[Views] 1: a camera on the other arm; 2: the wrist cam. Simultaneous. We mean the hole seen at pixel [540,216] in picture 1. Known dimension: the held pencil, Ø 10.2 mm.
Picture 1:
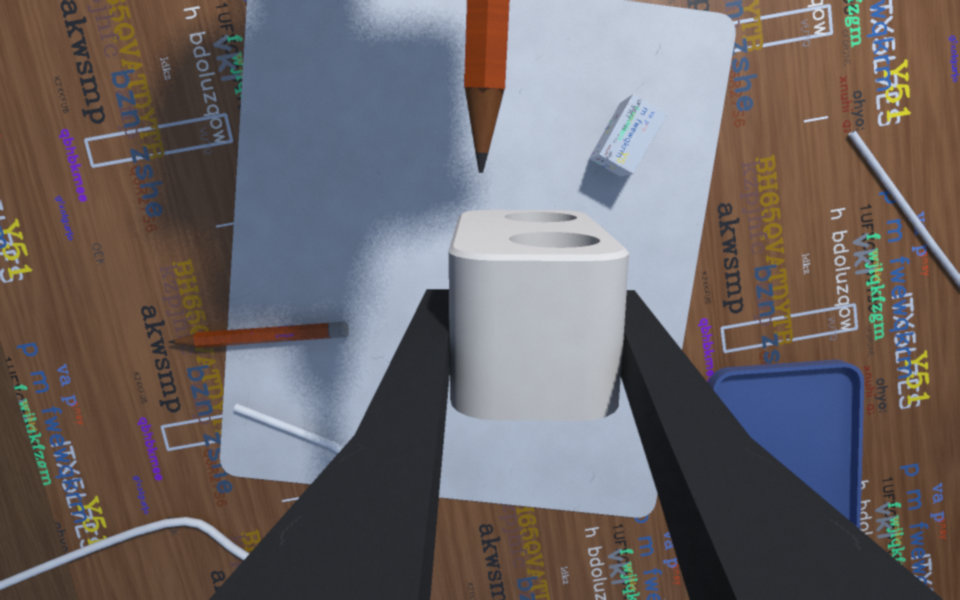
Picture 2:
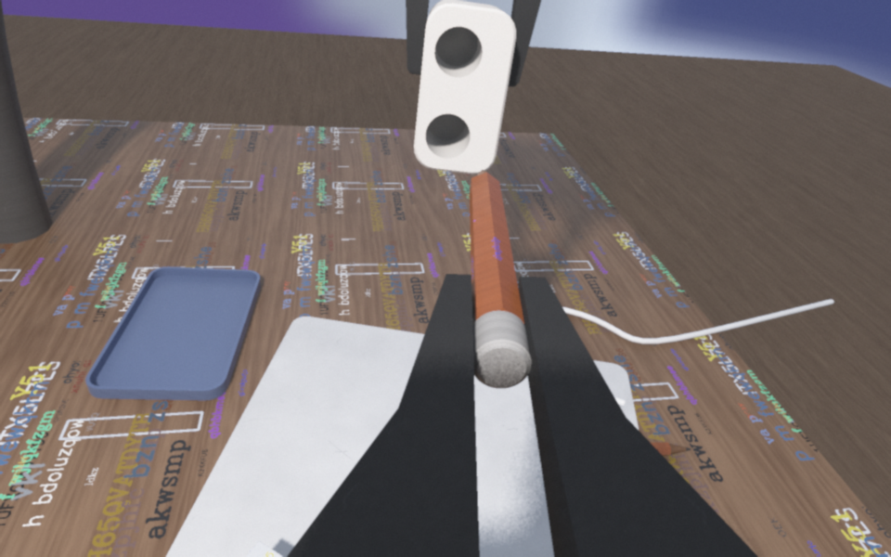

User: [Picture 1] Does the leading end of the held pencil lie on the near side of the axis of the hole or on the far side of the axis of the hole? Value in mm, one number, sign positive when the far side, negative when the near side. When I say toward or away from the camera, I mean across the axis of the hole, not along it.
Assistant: 8
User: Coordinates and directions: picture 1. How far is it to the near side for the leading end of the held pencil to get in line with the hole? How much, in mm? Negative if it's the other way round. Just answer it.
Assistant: 8
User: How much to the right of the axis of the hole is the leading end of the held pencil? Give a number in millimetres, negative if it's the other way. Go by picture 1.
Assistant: -13
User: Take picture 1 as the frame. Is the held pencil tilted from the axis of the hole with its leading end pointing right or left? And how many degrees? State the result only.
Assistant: left, 2.4°
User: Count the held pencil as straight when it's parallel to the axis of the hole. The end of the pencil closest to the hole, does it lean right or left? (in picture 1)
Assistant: It leans left.
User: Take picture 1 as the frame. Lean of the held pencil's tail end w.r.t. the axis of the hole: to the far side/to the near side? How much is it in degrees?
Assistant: near side, 0.7°
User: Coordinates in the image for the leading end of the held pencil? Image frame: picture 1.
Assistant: (480, 172)
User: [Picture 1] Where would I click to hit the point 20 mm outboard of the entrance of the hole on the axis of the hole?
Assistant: (543, 120)
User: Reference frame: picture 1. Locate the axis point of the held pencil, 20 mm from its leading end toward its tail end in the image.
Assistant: (484, 78)
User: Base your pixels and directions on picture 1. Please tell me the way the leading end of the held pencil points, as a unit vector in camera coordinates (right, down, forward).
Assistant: [-0.04, 0.96, 0.28]
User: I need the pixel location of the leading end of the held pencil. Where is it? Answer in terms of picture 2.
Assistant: (482, 171)
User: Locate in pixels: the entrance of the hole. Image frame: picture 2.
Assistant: (447, 136)
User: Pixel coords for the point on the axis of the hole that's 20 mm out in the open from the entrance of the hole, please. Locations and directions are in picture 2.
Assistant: (448, 152)
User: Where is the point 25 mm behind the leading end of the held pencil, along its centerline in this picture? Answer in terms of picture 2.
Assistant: (484, 194)
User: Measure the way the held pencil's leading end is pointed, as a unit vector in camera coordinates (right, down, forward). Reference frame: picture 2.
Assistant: [0.03, -0.46, 0.89]
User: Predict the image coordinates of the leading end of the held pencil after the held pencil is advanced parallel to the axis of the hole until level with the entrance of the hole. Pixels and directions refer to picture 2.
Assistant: (481, 163)
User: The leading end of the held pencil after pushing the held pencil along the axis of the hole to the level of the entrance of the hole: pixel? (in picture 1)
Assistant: (480, 211)
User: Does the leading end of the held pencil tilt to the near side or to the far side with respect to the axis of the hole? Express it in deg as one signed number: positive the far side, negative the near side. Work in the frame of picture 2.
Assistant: 1.4
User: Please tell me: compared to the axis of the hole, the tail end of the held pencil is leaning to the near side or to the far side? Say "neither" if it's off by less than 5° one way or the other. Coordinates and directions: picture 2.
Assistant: neither
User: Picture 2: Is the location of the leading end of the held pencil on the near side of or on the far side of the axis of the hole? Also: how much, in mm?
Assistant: far side, 11 mm
